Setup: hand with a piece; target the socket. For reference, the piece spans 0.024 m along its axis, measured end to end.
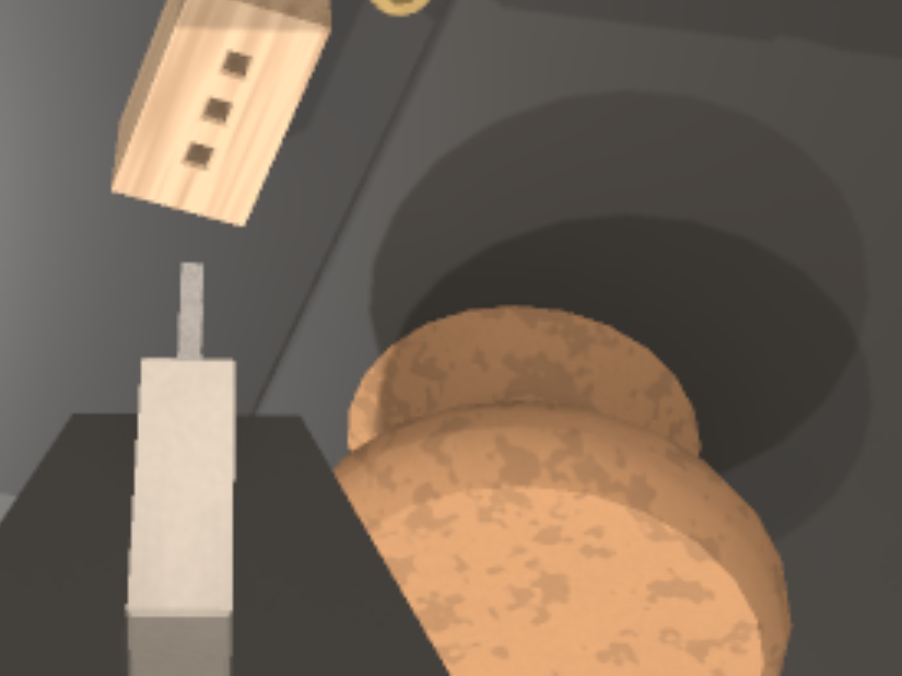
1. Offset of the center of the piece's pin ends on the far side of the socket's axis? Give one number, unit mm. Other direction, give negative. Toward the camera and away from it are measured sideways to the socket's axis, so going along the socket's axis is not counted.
0.3
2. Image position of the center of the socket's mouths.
[218, 111]
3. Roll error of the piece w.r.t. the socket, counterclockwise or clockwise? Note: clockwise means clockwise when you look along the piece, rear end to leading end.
Counterclockwise
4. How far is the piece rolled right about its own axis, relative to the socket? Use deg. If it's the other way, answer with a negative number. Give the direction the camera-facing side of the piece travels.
-18
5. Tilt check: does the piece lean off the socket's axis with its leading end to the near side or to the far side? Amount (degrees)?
13° to the near side
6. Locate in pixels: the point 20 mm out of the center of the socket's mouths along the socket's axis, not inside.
[209, 287]
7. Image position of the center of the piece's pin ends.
[192, 309]
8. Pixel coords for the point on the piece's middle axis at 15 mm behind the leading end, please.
[184, 520]
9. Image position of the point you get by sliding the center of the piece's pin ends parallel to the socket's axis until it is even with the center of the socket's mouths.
[204, 114]
